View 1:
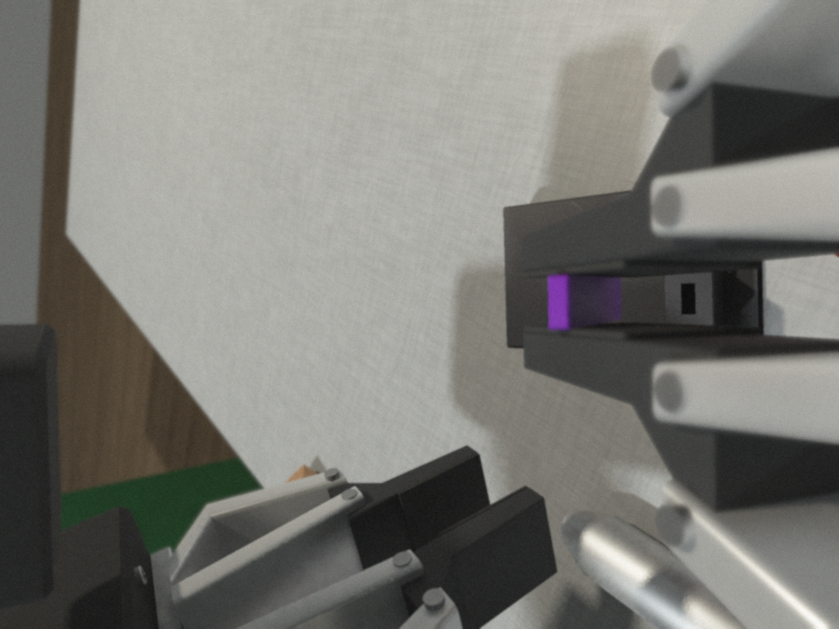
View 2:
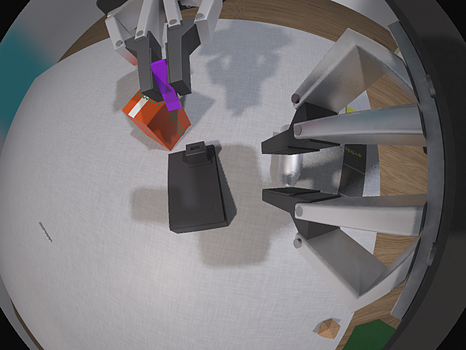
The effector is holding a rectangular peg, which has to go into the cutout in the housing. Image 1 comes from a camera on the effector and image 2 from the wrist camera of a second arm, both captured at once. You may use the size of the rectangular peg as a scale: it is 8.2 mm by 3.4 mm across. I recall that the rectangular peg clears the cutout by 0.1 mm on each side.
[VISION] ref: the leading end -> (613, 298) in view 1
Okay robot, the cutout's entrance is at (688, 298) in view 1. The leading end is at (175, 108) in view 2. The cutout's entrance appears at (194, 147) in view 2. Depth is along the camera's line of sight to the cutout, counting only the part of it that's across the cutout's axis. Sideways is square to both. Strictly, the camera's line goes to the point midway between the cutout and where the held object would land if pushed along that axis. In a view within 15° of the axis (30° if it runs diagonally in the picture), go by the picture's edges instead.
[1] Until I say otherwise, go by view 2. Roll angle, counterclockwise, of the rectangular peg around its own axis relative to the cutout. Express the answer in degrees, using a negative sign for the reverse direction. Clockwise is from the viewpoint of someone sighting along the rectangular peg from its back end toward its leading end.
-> -1
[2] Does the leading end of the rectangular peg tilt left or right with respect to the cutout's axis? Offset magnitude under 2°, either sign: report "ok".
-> ok
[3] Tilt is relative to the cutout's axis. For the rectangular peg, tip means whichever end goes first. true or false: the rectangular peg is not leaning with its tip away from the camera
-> true
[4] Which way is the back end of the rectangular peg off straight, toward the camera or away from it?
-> Away from the camera, by 3°.
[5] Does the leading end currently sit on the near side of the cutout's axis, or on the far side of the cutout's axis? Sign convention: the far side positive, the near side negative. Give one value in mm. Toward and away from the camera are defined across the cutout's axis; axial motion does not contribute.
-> -4.6
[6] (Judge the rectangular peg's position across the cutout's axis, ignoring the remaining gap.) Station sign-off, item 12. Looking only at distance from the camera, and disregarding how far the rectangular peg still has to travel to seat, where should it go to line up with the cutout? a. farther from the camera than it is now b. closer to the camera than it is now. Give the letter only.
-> a
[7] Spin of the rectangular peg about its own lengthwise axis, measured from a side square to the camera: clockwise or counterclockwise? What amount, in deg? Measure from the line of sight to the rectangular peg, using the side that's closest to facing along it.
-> Hard to tell from this view: somewhere between 38° clockwise and 4° clockwise. A closer look or another angle would help.
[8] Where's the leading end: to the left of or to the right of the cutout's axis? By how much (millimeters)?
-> Left, 1.8 mm
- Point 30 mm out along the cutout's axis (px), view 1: (662, 299)
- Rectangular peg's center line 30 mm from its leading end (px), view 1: (566, 301)
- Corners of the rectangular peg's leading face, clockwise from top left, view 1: (604, 278), (621, 278), (622, 319), (604, 319)
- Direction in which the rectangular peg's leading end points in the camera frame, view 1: [0.53, -0.04, 0.85]
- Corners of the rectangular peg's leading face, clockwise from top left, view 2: (169, 108), (181, 105), (181, 108), (168, 111)
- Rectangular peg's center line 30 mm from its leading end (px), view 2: (160, 67)
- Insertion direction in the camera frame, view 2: [0.07, 0.44, 0.89]
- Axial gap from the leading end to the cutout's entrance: 51.1 mm
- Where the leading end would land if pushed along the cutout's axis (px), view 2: (194, 152)
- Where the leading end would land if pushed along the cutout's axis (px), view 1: (668, 297)
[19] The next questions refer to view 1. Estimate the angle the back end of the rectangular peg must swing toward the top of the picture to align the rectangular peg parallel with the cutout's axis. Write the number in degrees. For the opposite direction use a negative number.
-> 1
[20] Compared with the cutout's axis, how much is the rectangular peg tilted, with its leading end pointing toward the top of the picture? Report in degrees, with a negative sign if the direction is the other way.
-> 1
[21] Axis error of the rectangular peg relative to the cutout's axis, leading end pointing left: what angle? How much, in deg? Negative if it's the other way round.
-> 3
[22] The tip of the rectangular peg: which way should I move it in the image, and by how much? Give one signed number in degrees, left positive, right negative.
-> -3°
